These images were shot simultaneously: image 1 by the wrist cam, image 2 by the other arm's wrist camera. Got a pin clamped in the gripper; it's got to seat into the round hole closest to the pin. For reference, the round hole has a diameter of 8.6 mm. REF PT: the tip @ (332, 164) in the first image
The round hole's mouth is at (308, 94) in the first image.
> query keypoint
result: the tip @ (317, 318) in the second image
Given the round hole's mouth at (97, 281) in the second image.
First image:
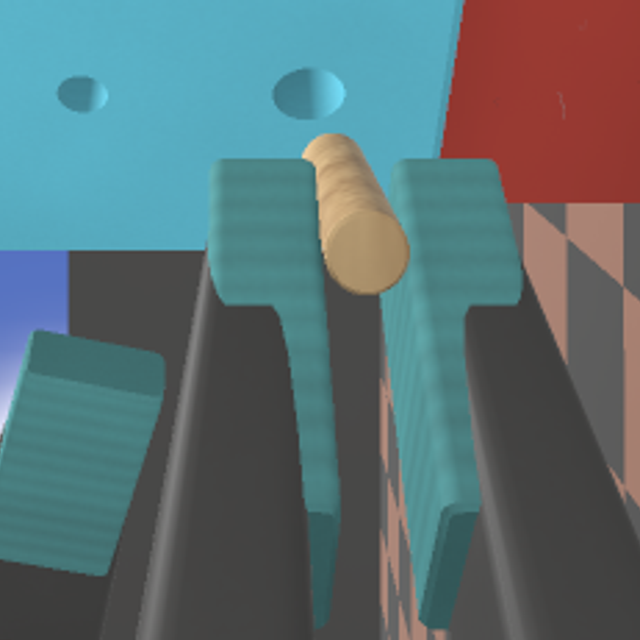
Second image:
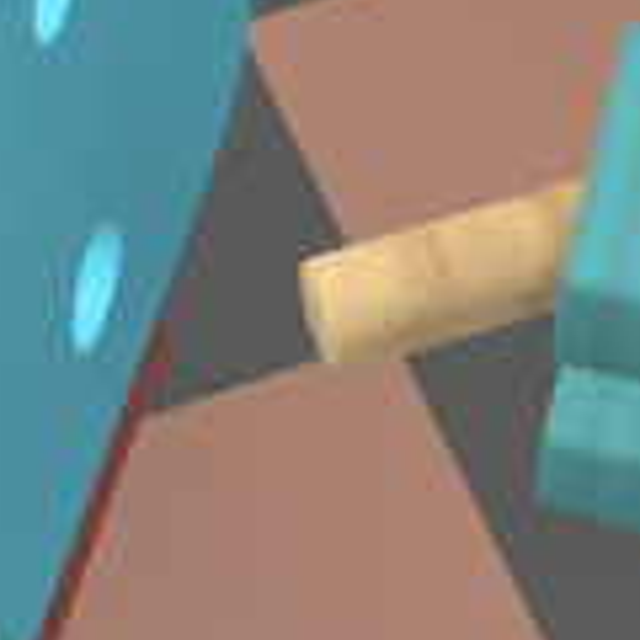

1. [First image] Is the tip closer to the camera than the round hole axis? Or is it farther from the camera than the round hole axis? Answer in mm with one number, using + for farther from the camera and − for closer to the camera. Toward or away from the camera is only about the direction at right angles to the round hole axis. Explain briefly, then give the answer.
The first image: tip at (332, 164), round hole at (308, 94)
The second image: tip at (317, 318), round hole at (97, 281)
Let g be the gap along the axis, d the offset away from the first image's camera, and s the offset to the right in the first image
s ≈ 2.1 mm
In the first image it looks 7.7 mm out along the axis: 0.7 g + 0.71 d - 0.01 s = 7.7
In the second image it looks 13.1 mm out along the axis: 0.97 g - 0.1 d + 0.22 s = 13.1
Solving: g = 12.8 mm, d = -1.8 mm
=> -1.8

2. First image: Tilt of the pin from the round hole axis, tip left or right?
Left

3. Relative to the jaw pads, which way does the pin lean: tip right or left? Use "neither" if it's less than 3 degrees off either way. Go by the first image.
neither

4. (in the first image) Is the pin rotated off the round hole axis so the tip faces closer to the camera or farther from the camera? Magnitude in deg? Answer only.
35 degrees farther
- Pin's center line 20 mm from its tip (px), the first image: (352, 214)
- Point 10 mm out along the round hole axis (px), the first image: (313, 158)
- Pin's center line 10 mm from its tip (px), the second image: (475, 270)
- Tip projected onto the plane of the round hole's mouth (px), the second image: (111, 270)
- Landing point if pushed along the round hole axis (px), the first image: (325, 81)
